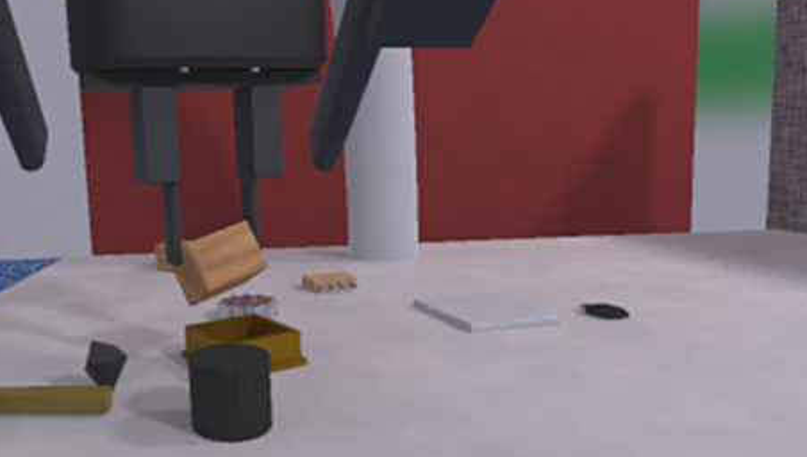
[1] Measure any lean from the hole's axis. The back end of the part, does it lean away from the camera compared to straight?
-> Yes

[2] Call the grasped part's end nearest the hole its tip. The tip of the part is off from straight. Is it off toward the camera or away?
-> toward

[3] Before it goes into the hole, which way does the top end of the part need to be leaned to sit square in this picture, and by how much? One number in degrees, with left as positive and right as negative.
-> -23°

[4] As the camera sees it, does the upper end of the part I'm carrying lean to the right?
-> No

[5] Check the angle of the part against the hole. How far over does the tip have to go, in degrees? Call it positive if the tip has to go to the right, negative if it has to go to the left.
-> -23°

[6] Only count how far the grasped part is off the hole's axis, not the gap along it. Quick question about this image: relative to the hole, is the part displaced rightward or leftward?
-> It's displaced leftward.

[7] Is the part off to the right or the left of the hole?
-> It's off to the left.

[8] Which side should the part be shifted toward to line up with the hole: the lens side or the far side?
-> the far side
